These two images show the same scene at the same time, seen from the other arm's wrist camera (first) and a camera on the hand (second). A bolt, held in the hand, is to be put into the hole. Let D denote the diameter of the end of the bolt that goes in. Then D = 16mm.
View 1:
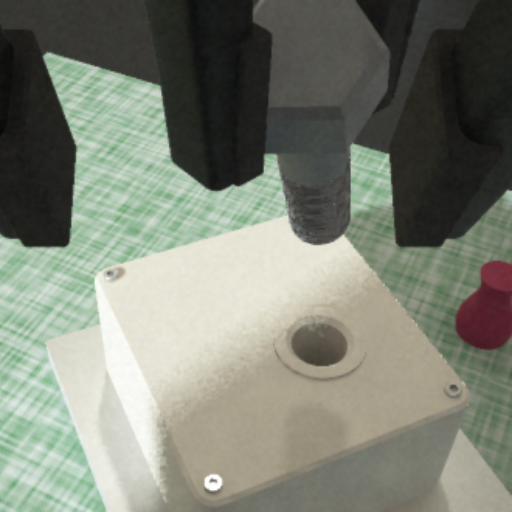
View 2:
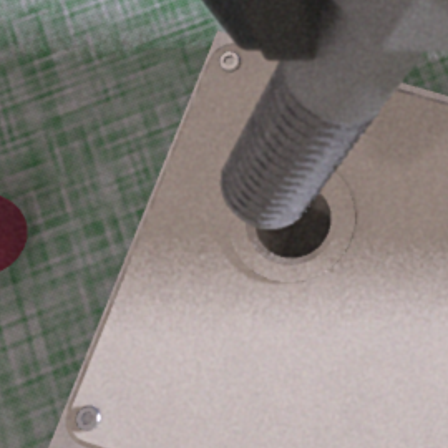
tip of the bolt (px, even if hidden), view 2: (265, 187)
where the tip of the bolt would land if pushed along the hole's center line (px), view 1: (304, 335)
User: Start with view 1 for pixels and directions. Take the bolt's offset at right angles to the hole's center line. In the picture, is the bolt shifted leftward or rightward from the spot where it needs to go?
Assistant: It's shifted leftward.
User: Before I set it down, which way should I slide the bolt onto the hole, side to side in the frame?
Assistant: Right
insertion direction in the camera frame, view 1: [-0.02, 0.70, 0.72]
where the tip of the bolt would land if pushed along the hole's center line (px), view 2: (301, 238)
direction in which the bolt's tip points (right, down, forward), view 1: [0.14, 0.30, 0.94]
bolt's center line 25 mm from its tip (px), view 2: (311, 114)
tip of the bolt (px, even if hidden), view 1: (319, 217)
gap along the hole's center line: 46 mm
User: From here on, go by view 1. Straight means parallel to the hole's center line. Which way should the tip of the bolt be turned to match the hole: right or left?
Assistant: Left
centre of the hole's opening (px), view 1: (319, 340)
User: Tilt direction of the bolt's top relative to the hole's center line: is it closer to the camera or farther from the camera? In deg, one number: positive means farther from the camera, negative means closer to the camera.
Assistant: -28
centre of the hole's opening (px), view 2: (291, 218)
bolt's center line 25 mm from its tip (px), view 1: (315, 175)
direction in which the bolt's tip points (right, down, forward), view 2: [-0.41, 0.51, 0.76]
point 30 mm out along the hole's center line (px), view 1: (331, 268)
